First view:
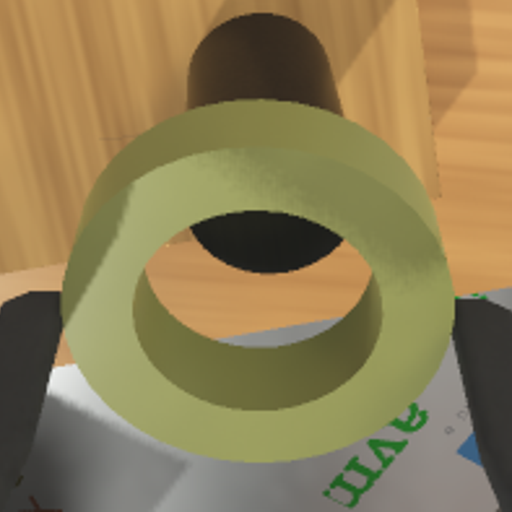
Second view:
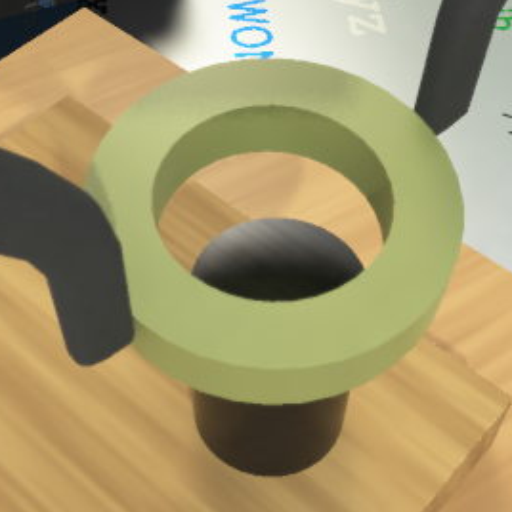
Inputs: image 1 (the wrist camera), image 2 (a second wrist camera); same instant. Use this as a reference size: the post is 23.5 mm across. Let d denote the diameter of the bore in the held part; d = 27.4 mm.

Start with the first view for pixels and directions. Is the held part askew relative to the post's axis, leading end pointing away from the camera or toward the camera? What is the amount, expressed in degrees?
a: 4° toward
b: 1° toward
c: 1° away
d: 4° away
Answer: a

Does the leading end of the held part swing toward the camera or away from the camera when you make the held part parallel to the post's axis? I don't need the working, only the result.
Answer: away

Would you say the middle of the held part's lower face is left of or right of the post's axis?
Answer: left

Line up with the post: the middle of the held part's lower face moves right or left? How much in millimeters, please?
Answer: right, 2.5 mm

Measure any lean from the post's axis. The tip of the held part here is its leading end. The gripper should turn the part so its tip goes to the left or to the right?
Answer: So the tip goes to the left.

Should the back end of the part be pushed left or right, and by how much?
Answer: Right, 4°

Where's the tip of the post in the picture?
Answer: [273, 196]

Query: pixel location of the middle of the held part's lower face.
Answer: [258, 256]

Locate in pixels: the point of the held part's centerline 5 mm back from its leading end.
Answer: [258, 287]

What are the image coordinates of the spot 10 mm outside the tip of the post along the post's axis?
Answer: [278, 245]

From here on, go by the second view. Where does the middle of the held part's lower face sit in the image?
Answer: [269, 240]

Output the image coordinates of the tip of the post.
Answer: [279, 286]

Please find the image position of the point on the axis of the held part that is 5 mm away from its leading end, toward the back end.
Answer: [271, 217]

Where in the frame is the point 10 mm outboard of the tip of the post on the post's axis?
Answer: [283, 238]

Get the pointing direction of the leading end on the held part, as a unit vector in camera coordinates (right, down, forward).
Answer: [0.00, 0.55, 0.83]

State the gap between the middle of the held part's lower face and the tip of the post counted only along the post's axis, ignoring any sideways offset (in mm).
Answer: 11.7 mm

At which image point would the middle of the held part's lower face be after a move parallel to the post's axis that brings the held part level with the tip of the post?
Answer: [265, 296]

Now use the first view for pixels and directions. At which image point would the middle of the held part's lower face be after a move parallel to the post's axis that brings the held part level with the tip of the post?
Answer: [253, 197]
